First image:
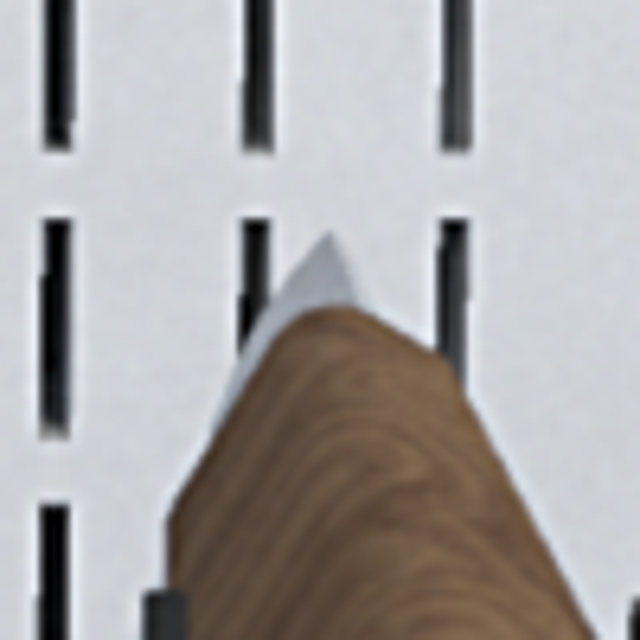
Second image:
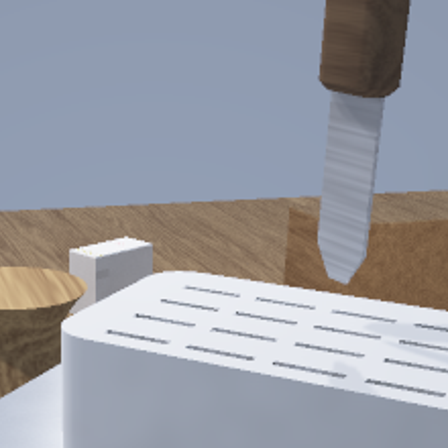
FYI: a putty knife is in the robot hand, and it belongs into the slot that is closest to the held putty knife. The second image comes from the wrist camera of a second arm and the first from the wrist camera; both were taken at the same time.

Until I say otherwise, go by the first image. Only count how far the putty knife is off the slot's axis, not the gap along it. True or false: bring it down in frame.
True
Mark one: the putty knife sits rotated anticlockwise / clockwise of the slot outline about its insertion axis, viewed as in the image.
clockwise
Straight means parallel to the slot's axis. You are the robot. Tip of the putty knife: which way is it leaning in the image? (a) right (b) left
a
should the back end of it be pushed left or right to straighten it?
right
